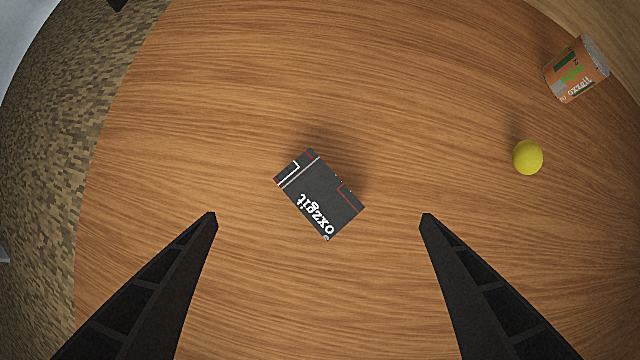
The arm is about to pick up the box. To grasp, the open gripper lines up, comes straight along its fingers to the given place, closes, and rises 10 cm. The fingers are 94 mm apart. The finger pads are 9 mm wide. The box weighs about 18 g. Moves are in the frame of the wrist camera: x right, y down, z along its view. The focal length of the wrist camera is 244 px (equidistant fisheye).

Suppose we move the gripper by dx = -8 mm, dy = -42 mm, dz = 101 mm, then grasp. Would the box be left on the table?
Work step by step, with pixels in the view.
Open fingertips: [255, 152] and [364, 152]
Their height above the table: 17 mm
Way in: clear.
The fingers overlap it by 18 mm from their tips.
They meet a corner or a slope.
That's too steep for friction to hold.
Answer: Yes
